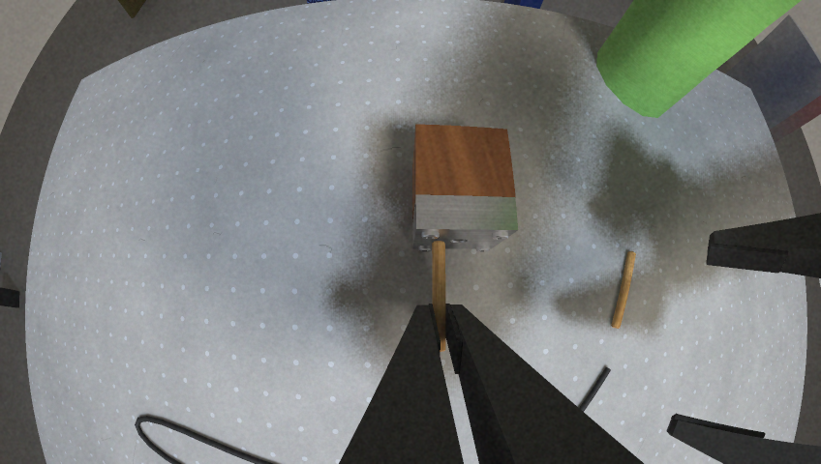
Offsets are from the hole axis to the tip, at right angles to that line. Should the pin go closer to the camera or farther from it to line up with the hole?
Farther
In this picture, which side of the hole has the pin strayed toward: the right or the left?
It has strayed toward the left.
